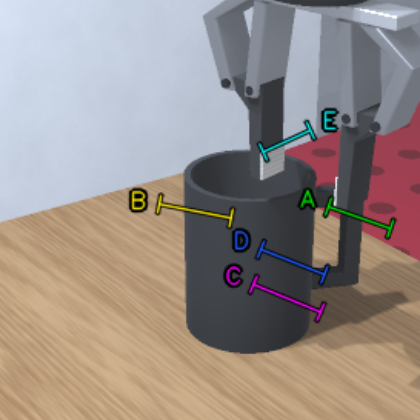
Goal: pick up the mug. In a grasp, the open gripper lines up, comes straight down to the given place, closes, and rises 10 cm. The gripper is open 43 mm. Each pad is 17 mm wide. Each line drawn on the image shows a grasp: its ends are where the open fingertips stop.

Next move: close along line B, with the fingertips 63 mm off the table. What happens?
It's held firmly, and lifts cleanly.
